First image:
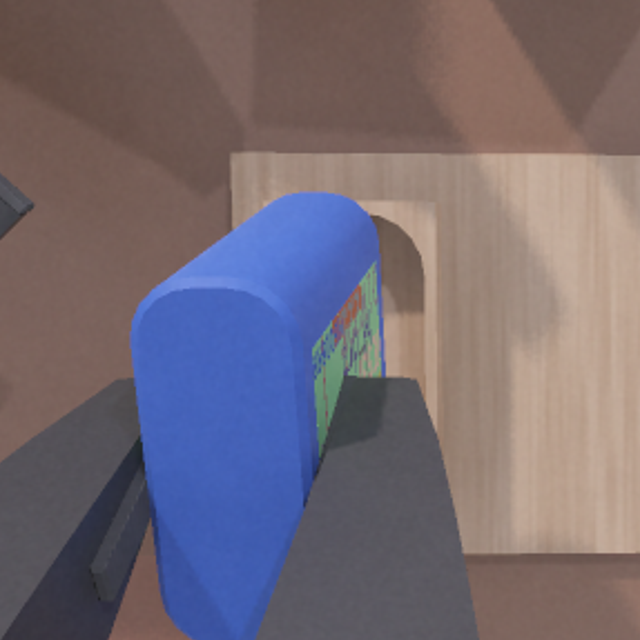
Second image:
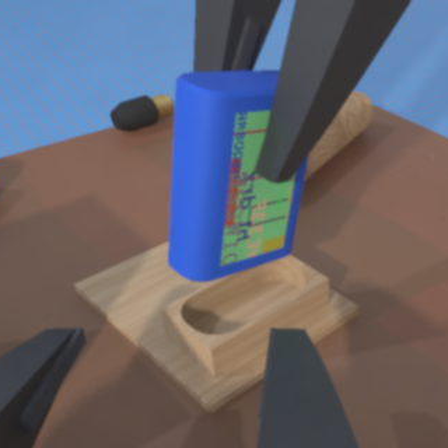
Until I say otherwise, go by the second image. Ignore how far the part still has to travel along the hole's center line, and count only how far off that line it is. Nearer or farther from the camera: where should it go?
farther
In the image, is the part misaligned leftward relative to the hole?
Yes
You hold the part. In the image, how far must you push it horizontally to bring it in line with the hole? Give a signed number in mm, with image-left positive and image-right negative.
-4.0 mm
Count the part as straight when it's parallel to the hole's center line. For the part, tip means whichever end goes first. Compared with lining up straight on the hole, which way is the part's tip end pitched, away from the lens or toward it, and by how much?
Toward the lens, 5°
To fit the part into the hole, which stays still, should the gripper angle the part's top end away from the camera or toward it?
Angle the top end 5 degrees toward the camera.
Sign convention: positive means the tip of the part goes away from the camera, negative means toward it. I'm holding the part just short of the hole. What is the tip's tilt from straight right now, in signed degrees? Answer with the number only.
-5
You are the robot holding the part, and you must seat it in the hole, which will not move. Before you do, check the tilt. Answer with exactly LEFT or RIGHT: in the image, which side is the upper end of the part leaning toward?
RIGHT
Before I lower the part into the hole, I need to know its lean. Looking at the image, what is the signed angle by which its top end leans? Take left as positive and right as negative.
-10°
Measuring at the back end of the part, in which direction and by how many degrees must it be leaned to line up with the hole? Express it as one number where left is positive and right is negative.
+10°
